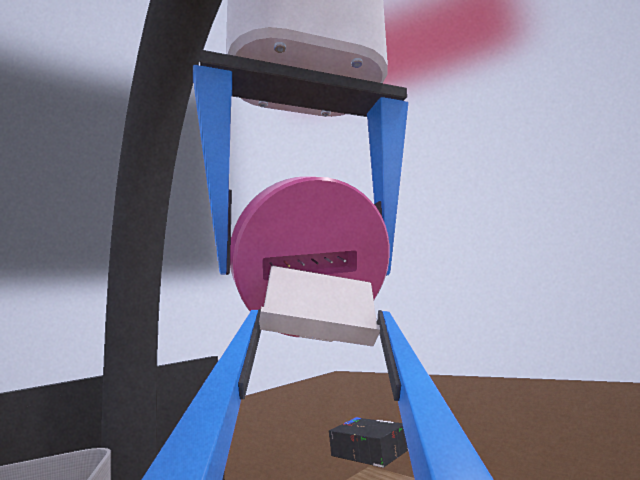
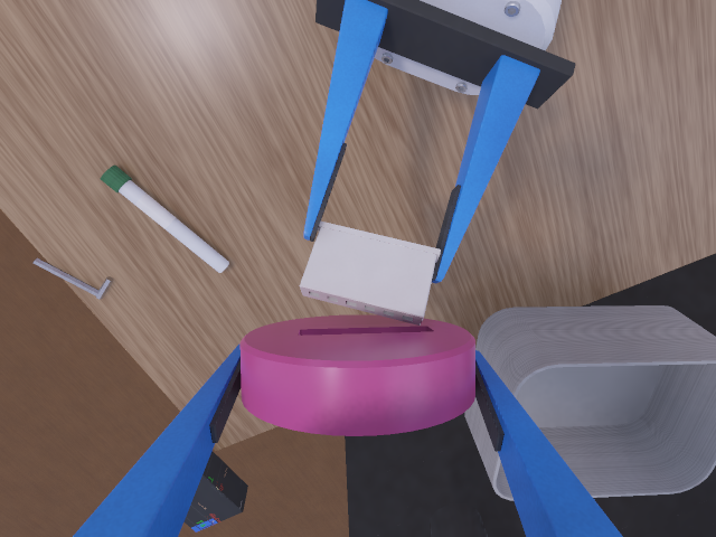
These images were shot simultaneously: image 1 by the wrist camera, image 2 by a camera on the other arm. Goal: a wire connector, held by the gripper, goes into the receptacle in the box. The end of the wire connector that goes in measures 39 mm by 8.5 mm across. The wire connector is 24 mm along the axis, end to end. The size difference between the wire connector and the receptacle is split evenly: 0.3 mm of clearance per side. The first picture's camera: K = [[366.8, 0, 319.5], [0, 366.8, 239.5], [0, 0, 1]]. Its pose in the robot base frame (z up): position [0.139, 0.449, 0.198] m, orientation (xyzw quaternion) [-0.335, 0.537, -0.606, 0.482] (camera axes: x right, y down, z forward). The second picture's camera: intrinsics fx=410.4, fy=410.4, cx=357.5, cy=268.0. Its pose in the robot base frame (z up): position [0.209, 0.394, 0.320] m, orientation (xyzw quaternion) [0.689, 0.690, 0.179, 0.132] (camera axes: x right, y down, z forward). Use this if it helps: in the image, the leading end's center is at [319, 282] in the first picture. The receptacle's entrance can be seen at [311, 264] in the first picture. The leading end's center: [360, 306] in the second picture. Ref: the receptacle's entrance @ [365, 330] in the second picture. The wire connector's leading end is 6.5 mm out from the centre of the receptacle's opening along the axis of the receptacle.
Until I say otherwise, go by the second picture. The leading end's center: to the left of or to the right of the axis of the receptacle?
Left
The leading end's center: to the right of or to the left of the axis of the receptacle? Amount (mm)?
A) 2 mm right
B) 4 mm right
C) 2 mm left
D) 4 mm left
C
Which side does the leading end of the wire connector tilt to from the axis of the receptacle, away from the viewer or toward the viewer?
Toward
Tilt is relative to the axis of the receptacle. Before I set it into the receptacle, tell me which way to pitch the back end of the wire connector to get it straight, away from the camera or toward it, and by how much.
Toward the camera by 27.8°
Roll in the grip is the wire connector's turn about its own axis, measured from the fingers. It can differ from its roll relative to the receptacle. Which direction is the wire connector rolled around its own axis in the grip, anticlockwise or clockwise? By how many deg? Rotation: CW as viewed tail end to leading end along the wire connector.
Clockwise, 11.8°
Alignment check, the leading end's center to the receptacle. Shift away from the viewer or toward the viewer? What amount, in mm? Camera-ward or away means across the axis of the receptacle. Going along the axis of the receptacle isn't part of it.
Toward, 5 mm
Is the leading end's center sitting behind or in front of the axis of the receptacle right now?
Behind
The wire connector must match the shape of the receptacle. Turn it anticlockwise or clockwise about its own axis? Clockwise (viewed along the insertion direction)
Anticlockwise
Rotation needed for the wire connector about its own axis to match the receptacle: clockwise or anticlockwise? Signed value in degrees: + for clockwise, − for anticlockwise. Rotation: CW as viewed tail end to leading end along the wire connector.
-8.2
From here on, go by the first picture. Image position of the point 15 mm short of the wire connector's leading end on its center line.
[319, 310]
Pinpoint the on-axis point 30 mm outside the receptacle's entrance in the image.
[340, 286]
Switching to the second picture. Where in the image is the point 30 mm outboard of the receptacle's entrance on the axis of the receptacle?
[364, 229]
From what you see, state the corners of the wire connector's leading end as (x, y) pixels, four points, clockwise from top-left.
[298, 285], [424, 317], [420, 326], [302, 295]
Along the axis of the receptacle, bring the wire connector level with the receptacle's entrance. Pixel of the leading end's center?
[360, 327]
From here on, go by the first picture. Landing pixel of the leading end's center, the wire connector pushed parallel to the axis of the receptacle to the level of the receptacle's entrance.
[314, 277]
